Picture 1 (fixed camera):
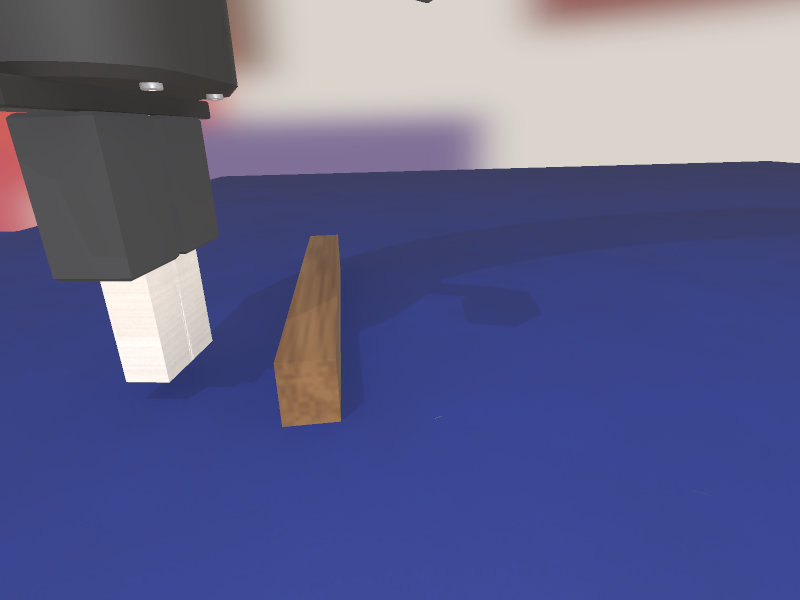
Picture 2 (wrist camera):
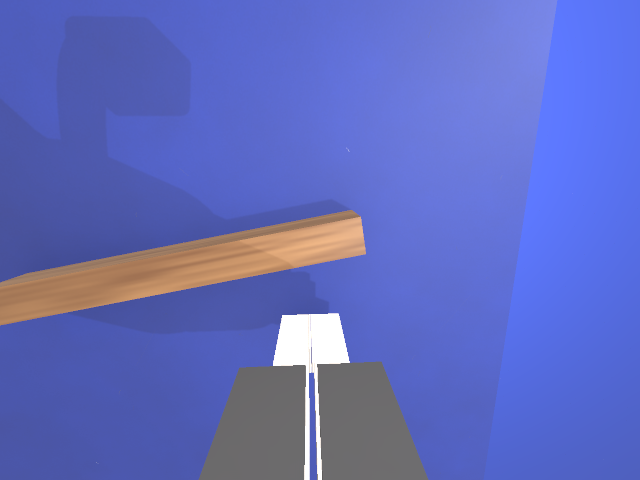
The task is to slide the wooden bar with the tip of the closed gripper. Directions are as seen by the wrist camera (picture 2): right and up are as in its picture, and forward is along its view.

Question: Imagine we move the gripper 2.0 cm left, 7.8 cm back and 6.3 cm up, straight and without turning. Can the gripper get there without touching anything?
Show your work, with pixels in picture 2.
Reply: Path of the gripper's tip: [310, 325] to [182, 140]
Height above the table: 0.8 cm to 6.6 cm
Nothing is in the way.
Answer: Yes.
